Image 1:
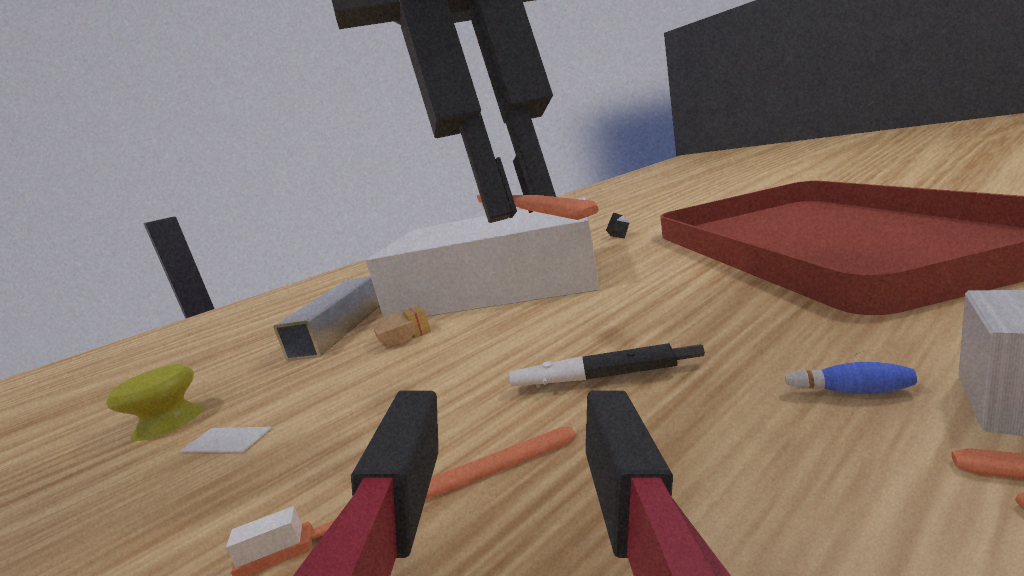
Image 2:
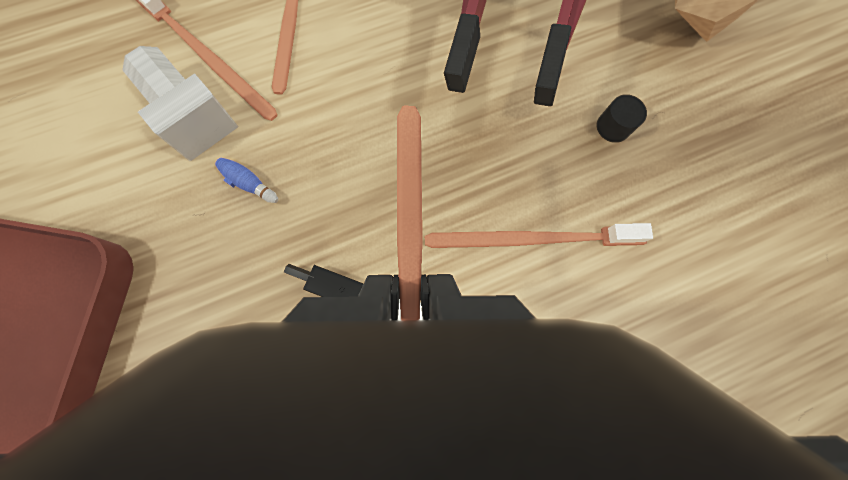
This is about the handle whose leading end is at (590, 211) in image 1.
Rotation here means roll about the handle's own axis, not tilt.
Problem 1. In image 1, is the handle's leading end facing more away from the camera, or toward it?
Toward
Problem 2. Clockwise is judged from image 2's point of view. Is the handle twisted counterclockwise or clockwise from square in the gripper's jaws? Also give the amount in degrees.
6 deg clockwise
